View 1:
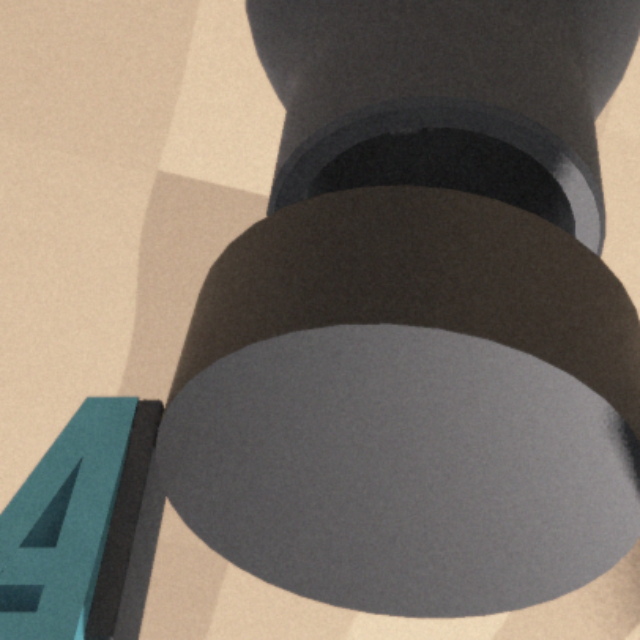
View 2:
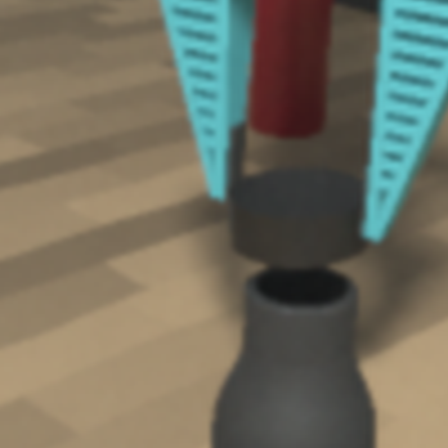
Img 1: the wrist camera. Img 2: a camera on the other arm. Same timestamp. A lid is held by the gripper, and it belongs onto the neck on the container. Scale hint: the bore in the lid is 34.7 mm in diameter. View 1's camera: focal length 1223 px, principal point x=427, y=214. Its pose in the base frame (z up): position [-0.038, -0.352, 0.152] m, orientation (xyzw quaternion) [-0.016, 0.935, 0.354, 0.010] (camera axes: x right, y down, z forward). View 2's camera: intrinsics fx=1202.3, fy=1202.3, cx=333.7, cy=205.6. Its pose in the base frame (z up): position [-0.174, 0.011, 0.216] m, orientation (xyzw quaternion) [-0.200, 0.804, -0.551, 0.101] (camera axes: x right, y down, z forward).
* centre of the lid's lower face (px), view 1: x=417, y=350
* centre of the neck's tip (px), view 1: x=435, y=238
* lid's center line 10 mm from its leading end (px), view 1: x=407, y=442
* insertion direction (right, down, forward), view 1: [0.03, -0.66, 0.75]
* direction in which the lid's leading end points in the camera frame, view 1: [0.08, -0.68, 0.73]
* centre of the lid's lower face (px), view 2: x=299, y=239
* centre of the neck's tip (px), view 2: x=301, y=286
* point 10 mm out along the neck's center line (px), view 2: x=303, y=254
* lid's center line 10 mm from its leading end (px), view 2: x=299, y=207
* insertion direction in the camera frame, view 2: [-0.06, 0.93, 0.37]
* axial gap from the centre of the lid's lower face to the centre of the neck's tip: 14.4 mm
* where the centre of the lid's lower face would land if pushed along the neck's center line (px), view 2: x=297, y=285
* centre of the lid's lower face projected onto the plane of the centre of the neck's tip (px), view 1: x=423, y=240

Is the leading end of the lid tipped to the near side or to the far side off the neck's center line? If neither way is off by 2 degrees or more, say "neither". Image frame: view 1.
neither

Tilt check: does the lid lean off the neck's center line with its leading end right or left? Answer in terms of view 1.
right

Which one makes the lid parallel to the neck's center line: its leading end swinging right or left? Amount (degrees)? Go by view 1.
left, 3 degrees
